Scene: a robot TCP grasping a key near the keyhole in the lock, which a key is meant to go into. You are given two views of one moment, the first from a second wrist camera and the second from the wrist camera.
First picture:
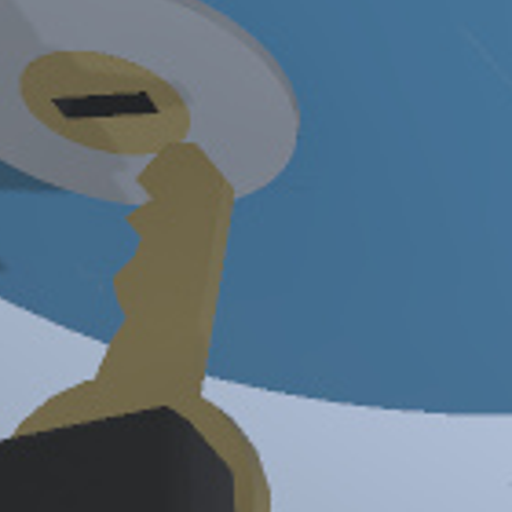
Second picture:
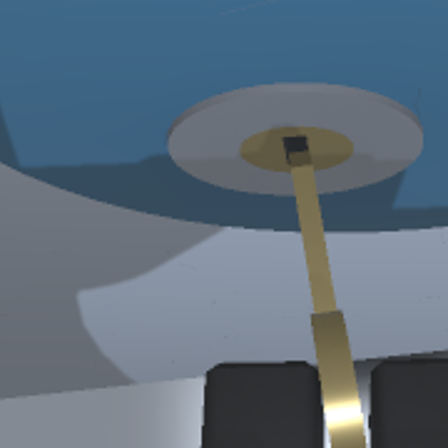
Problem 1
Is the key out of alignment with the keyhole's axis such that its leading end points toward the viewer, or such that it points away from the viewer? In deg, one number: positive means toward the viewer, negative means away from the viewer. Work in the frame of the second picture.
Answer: -1
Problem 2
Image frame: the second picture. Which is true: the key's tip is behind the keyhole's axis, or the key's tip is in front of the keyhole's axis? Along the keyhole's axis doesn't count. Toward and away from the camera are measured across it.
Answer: in front
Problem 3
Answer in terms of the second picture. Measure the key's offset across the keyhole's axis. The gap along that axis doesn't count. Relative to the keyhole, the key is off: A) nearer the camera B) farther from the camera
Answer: A
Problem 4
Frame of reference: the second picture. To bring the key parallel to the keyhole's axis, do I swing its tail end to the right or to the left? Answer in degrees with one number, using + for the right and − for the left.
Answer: -7
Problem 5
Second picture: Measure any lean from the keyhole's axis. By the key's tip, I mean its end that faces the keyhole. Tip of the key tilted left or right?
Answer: Left
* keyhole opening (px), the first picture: (104, 105)
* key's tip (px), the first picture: (186, 149)
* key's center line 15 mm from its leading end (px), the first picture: (154, 330)
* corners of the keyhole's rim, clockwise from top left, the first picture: (49, 97), (145, 91), (160, 113), (66, 118)
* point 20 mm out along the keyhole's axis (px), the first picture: (43, 324)
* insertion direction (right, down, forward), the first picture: [0.22, -0.91, 0.34]
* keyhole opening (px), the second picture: (296, 150)
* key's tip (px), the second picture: (299, 156)
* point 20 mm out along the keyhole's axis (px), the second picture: (302, 305)
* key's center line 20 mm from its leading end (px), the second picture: (327, 322)
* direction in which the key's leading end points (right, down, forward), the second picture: [-0.17, -0.96, 0.21]
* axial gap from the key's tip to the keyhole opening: 4.2 mm
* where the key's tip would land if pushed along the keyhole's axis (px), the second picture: (298, 122)
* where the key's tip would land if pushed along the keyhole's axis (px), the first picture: (197, 105)
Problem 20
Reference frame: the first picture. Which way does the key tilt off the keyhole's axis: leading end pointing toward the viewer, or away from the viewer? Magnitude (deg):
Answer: 6° toward
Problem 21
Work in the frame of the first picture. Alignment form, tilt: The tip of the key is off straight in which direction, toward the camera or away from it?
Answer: The tip is off straight by 6° toward the camera.
